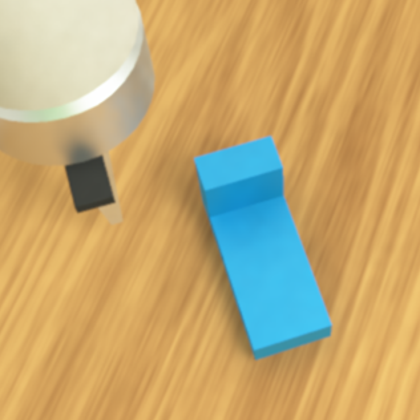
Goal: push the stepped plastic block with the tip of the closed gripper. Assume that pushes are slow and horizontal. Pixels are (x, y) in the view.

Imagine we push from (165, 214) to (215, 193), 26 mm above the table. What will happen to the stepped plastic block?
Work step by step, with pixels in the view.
In the view, it goes mostly right.
The center of mass is at (257, 238). Projected to the push's height, it's at (256, 228).
The push's line passes above the center of mass.
Pushing right, above the center of mass, turns it clockwise.
Answer: It slides, and turns clockwise by about 10° (seen from above).
